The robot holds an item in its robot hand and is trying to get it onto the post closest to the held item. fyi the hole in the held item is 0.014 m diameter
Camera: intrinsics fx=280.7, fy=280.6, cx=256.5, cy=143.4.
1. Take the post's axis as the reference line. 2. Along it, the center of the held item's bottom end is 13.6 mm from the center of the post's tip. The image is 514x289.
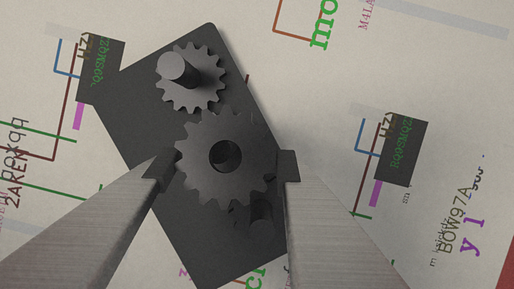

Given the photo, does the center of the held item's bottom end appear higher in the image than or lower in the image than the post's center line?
lower
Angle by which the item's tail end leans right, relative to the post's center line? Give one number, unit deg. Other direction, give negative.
0
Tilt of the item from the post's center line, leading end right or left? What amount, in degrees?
0 degrees
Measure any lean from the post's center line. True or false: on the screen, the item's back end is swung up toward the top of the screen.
True
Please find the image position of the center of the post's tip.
[217, 150]
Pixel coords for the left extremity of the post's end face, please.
[203, 150]
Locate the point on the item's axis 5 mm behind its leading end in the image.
[226, 156]
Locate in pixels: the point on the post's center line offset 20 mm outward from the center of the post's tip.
[210, 155]
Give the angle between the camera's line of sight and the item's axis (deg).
7 degrees
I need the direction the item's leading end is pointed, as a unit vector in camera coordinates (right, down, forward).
[0.02, 0.07, 1.00]
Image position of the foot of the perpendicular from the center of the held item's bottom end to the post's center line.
[212, 153]
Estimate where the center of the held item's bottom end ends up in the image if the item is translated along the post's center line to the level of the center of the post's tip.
[230, 153]
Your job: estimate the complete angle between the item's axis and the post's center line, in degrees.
8 degrees
